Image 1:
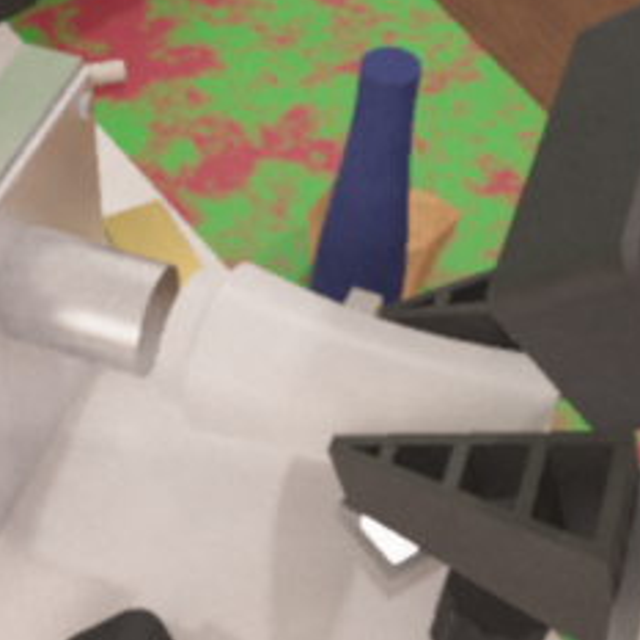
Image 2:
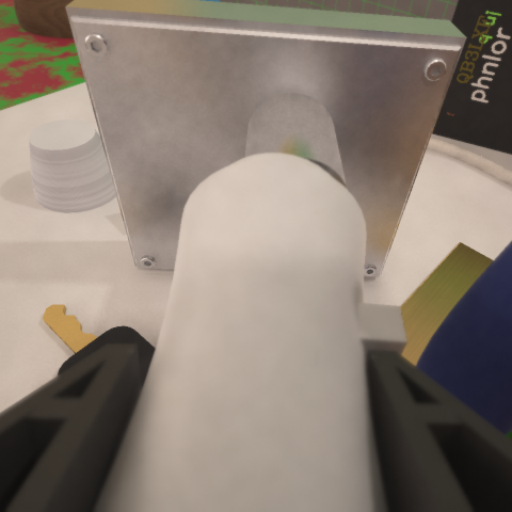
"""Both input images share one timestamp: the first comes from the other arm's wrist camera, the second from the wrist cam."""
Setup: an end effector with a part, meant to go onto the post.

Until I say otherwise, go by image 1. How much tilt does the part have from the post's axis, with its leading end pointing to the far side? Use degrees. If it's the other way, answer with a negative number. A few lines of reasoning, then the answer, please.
If it were straight, the part would be seen about 76° from end-on
It's seen about 72° from end-on
Its back end leans 76 - 72 = 4° to the near side, so its leading end points to the far side
Final answer: 4
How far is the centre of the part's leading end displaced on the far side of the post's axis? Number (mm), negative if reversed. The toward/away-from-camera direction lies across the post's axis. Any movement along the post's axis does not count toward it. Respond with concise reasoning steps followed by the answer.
Image 1: leading end at [185, 336], post at [158, 321]
Image 2: leading end at [276, 213], post at [294, 203]
Let g be the gap along the axis, d the offset away from image 1's camera, and s the offset downward in image 1
s ≈ 1.4 mm
In image 1 it looks 6.3 mm out along the axis: 0.96 g + 0.27 d = 6.3
In image 2 it looks -4.0 mm across the axis (right is positive): 0.53 d - 0.85 s = -4.0
Solving: g = 8.1 mm, d = -5.3 mm
Final answer: -5.3
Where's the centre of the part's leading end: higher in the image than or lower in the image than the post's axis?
lower
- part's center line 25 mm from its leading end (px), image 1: [296, 372]
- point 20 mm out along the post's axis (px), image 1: [245, 347]
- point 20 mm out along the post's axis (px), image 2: [297, 266]
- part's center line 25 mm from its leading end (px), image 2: [267, 304]
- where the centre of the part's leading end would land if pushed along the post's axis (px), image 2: [276, 191]
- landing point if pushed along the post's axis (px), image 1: [149, 325]
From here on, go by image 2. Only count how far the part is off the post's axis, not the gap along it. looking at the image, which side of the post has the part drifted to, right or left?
left
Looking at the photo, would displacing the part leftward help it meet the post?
No
